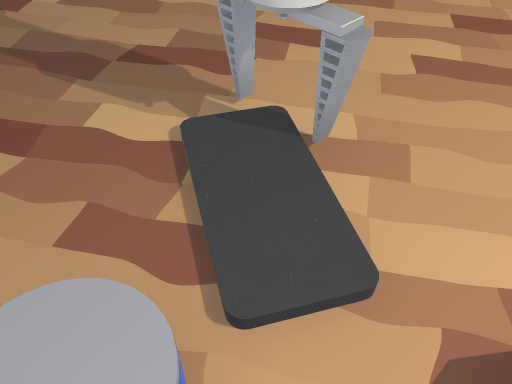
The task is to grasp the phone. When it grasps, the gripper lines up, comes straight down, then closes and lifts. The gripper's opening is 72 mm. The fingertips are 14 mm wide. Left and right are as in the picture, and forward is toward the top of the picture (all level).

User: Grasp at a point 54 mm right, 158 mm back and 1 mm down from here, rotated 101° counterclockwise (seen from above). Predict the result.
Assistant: The fingers miss it, and close on air.
